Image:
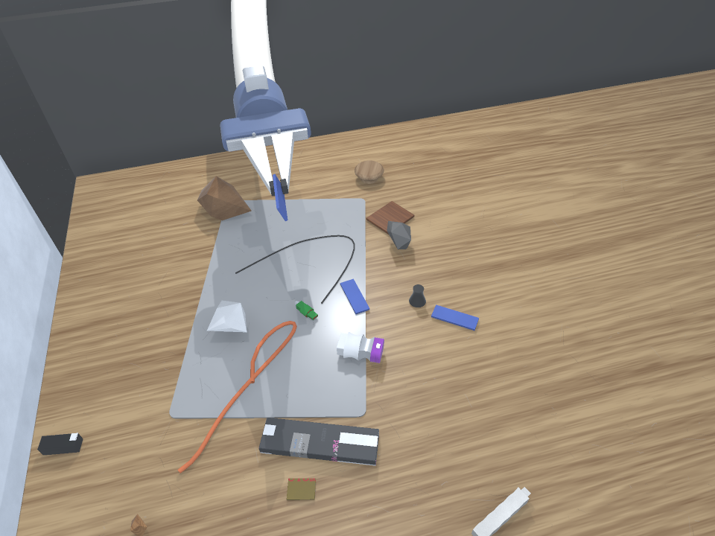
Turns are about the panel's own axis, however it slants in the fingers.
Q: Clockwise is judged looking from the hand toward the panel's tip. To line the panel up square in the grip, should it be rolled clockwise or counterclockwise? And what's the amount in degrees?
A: counterclockwise, 19 degrees
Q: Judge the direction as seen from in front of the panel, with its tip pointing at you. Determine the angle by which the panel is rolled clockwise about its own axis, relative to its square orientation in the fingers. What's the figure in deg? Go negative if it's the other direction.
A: -19
